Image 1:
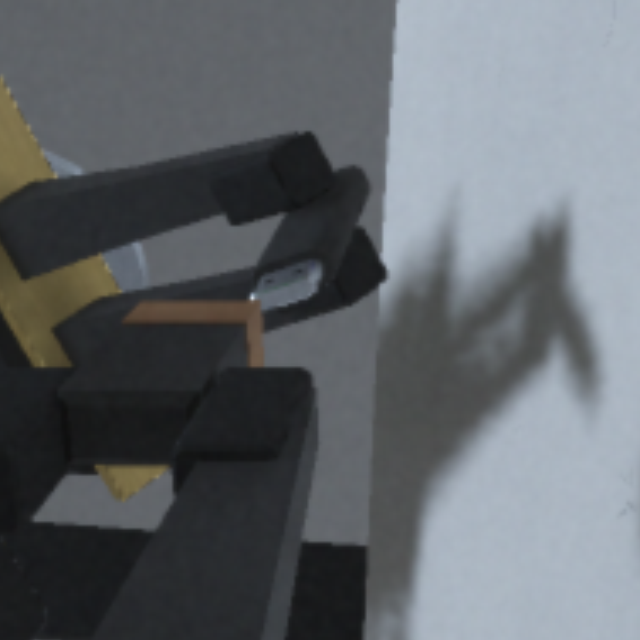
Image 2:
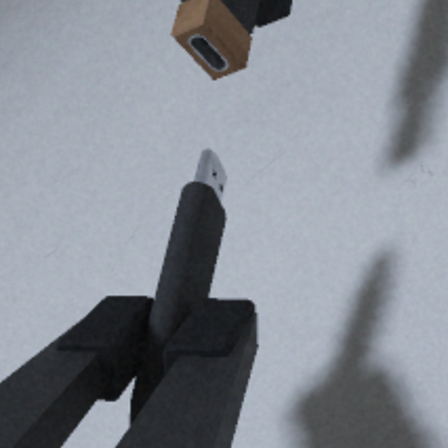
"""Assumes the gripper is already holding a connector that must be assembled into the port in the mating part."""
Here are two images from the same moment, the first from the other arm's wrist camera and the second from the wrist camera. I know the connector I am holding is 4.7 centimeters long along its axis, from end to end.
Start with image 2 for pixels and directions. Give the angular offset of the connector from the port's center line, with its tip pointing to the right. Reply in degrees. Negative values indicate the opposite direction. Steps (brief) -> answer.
Tip at (214, 163)
20 mm back along its center line: (187, 275)
If it were straight, that would be at (196, 272)
The difference has a component of 8.1 px to the left
At about 6.78 px/mm, that's 8.1 / 6.78 = 1.2 mm
Its tail end leans asin(1.2 / 20) = 3° that way, so its tip points to the right
Answer: 3
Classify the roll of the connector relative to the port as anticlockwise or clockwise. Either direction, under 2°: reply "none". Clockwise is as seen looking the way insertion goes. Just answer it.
Clockwise
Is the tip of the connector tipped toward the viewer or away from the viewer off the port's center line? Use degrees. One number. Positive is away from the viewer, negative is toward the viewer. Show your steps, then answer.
Tip at (214, 163)
20 mm back along its center line: (187, 275)
If it were straight, that would be at (196, 272)
The difference has a component of 4.8 px away from the viewer
At about 3.51 px/mm, that's 4.8 / 3.51 = 1.4 mm
Its tail end leans asin(1.4 / 20) = 4° that way, so its tip points toward the viewer
Answer: -4
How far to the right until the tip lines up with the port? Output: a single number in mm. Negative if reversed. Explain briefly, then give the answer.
Tip at (214, 163), port at (208, 53)
Gap along the axis ≈ 21.3 mm
Pushed straight in, it lands at (233, 66)
Its miss has a component of 27.0 px to the right
Scale that way ≈ 5.87 px/mm
Offset = 27.0 / 5.87 = 4.6 mm
Answer: -4.6
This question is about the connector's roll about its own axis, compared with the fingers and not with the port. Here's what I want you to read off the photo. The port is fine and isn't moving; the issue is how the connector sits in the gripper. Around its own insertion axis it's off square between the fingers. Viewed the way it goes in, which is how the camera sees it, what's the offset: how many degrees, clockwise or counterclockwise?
7 degrees counterclockwise
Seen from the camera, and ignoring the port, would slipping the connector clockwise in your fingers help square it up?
Yes
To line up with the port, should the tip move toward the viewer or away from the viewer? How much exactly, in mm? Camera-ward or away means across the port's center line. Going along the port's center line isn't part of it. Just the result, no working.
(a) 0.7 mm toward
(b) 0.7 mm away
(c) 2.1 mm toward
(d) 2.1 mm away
c
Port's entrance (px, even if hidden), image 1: (203, 332)
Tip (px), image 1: (282, 295)
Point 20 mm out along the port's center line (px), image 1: (240, 282)
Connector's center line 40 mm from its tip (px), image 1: (331, 197)
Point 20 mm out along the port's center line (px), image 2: (188, 144)
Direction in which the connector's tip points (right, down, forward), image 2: [0.10, -0.91, 0.39]
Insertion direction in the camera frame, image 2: [0.02, -0.90, 0.44]
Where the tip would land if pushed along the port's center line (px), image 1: (248, 349)
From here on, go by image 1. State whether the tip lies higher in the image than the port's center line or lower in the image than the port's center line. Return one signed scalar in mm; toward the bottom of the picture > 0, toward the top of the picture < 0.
1.9
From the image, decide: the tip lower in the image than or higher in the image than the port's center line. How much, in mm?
Lower, 1.9 mm
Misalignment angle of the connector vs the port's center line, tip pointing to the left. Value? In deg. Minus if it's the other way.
1
